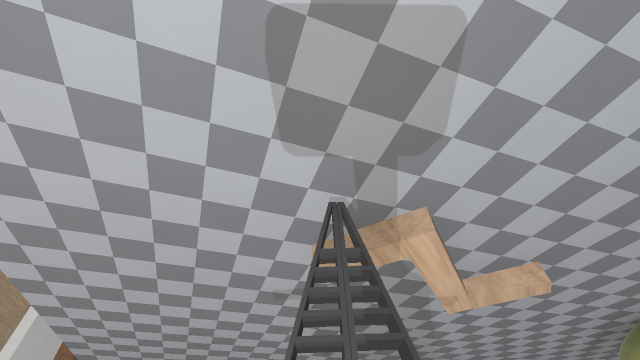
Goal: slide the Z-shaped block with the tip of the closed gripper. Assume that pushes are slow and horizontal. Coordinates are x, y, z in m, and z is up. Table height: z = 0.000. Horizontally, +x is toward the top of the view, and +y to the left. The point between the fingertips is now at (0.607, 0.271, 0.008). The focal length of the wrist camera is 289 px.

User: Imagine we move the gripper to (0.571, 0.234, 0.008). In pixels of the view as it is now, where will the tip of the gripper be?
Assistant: (398, 244)

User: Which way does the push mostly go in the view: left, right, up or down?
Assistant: right

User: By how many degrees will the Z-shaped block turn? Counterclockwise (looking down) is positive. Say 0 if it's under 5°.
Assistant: 0

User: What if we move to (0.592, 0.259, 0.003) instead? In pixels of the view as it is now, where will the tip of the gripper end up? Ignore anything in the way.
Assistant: (356, 215)
